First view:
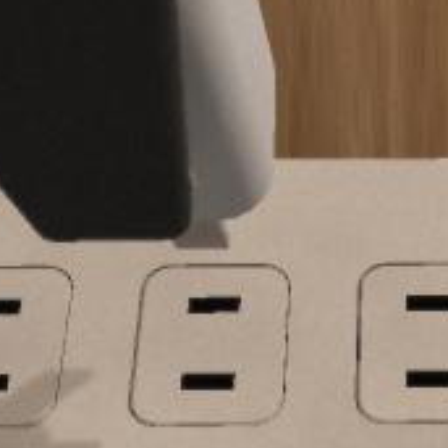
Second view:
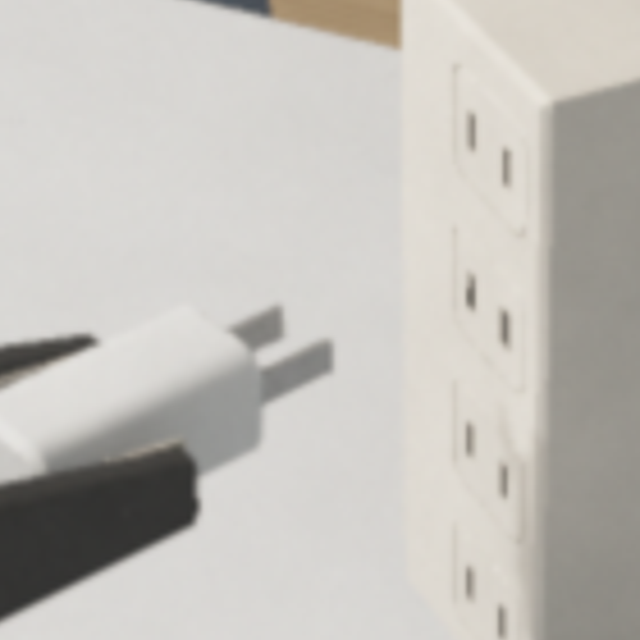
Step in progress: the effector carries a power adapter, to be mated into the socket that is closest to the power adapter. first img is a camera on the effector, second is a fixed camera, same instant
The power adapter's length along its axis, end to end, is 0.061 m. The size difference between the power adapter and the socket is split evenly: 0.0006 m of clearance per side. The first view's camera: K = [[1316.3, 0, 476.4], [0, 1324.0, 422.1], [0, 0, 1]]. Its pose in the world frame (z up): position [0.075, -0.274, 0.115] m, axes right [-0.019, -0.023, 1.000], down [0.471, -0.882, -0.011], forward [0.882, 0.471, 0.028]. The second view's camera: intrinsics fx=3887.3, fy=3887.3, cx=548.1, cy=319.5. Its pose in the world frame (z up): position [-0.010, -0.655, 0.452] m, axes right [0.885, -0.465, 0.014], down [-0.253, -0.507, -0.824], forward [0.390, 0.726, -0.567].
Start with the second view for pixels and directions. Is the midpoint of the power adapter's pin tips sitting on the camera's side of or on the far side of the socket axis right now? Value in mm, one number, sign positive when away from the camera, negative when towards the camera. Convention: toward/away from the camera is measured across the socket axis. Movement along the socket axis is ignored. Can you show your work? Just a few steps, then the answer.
The second view: tip at (307, 336), socket at (488, 309)
The first view: tip at (205, 194), socket at (211, 342)
Let g be the gap along the axis, d the offset away from the second view's camera, and s the offset downward in the second view
s ≈ -3.8 mm
In the second view it looks 29.8 mm out along the axis: 0.93 g + 0.38 d = 29.8
In the first view it looks 17.2 mm out along the axis: 0.54 g + 0.79 d - 0.28 s = 17.2
Solving: g = 32.9 mm, d = -2.1 mm
Answer: -2.1

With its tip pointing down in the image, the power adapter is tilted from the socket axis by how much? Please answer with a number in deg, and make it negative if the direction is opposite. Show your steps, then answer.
Tip at (307, 336)
50 mm back along its center line: (59, 455)
If it were straight, that would be at (21, 416)
The difference has a component of 47.0 px down in the image
At about 6.32 px/mm, that's 47.0 / 6.32 = 7.4 mm
Its tail end leans asin(7.4 / 50) = 9° that way, so its tip points up in the image
Answer: -9

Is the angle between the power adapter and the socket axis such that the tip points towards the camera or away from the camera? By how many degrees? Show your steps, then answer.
If it were straight, the power adapter would be seen about 71° from end-on
It's seen about 60° from end-on
Its tail end leans 71 - 60 = 11° towards the camera, so its tip points away from the camera
Answer: 11° away
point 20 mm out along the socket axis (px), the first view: (186, 261)
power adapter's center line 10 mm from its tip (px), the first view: (189, 158)
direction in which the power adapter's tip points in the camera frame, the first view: [-0.02, 0.24, 0.97]
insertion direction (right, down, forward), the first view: [-0.02, 0.47, 0.88]
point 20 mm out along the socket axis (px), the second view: (380, 340)
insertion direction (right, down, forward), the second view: [0.89, -0.25, 0.39]
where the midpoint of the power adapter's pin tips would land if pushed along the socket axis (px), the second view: (487, 286)
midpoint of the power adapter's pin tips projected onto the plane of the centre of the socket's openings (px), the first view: (242, 339)
